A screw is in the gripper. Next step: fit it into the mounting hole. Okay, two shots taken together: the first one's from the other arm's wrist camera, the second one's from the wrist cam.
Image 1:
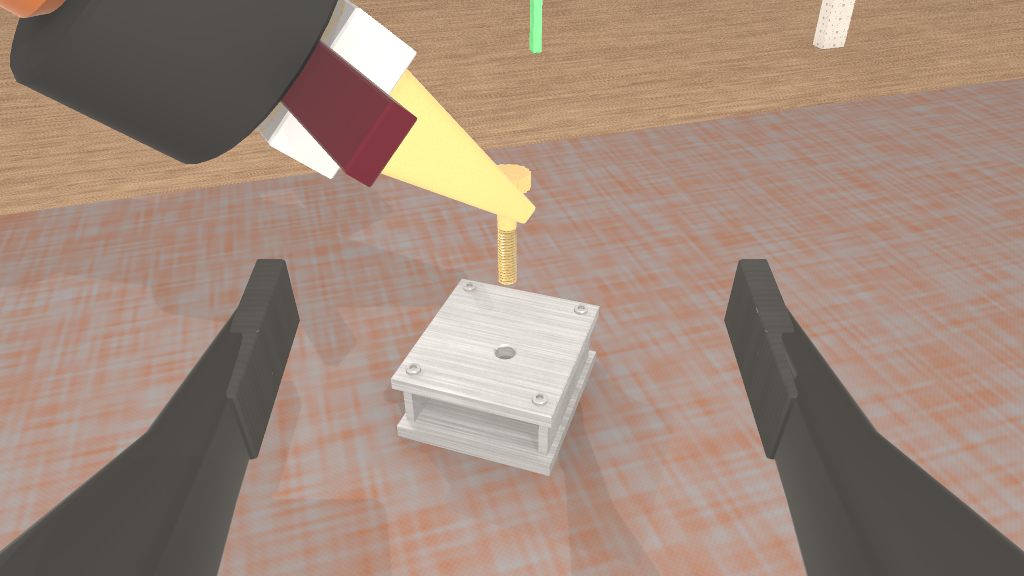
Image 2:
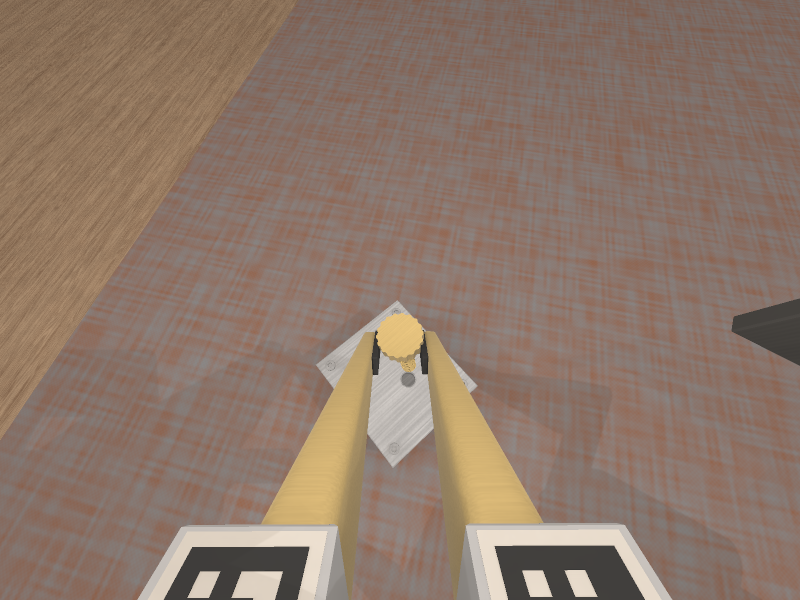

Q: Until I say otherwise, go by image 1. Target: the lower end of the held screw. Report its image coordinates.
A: (507, 280)

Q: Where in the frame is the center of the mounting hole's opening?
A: (505, 351)

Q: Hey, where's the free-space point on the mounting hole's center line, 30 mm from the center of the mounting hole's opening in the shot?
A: (504, 278)

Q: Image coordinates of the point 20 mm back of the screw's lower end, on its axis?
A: (506, 222)

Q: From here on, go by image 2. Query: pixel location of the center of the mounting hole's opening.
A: (408, 379)

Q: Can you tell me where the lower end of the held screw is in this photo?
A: (408, 365)

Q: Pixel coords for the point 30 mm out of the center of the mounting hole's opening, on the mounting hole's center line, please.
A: (410, 367)

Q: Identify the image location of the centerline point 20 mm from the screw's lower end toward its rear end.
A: (404, 350)

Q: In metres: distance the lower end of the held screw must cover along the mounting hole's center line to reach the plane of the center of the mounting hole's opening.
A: 0.028 m

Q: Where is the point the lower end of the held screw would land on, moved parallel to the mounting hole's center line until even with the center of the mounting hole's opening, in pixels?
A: (407, 376)

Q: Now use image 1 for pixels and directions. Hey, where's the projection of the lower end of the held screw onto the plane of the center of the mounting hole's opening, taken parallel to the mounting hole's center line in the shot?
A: (507, 349)

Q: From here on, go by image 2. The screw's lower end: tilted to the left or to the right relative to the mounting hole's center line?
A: right

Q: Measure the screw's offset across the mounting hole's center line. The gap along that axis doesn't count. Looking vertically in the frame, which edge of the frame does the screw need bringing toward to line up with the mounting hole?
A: The bottom edge

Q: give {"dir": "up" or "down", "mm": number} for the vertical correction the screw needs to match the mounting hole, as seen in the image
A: {"dir": "down", "mm": 1}

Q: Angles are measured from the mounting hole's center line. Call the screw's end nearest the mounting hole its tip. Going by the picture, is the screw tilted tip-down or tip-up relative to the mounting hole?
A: tip-down

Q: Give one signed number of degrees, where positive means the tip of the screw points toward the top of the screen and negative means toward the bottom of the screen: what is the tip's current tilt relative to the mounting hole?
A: -3
